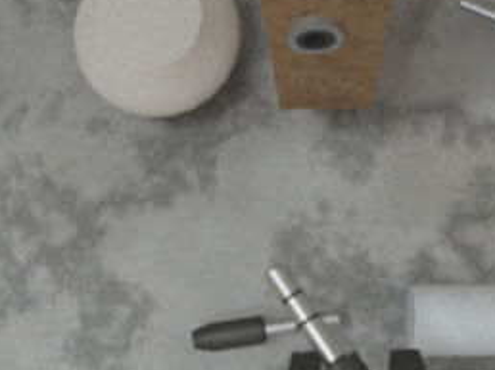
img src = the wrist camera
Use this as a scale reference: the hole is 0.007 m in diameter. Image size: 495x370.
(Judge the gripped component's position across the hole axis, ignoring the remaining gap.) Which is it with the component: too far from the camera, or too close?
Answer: Too close to the camera, 2.4 mm.

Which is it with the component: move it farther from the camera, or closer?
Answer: Move it farther from the camera, 2.4 mm.

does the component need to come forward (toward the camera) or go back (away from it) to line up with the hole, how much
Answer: back, 2.4 mm

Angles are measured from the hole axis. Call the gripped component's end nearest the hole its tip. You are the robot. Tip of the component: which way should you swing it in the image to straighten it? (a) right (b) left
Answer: a

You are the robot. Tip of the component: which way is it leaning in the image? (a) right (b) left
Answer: b

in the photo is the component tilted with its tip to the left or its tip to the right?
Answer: left

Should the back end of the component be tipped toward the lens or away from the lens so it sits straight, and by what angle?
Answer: Away from the lens, 7°

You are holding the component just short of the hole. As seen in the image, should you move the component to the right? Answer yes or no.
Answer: Yes

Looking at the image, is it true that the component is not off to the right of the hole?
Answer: Yes
